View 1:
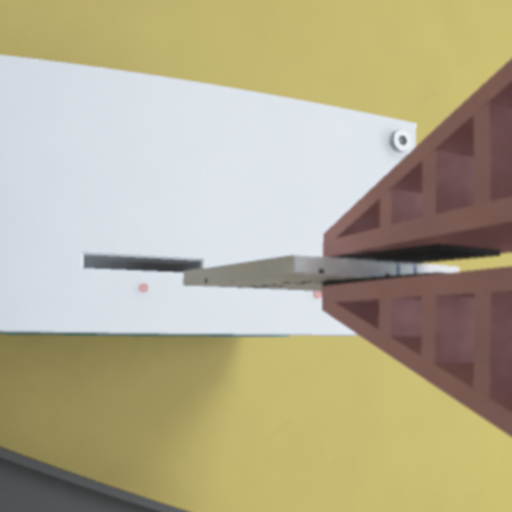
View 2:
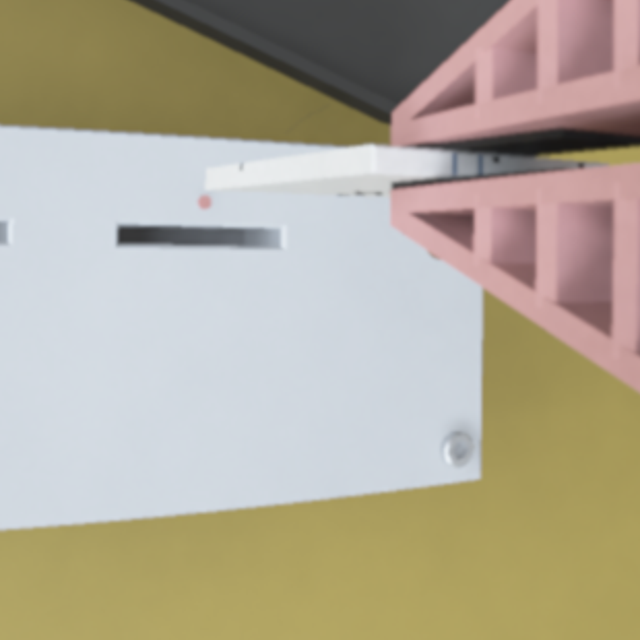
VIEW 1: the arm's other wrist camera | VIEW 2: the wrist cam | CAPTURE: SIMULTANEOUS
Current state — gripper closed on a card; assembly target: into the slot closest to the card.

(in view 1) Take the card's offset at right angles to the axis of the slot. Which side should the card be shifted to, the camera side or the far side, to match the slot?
The camera side, 4.0 mm.

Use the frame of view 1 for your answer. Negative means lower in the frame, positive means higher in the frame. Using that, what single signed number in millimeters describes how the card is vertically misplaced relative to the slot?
-5.4 mm

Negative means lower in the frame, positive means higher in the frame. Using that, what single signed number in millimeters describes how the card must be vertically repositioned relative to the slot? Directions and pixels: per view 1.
+5.4 mm

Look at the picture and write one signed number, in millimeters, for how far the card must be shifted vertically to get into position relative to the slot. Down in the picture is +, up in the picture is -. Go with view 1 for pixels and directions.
-5.4 mm
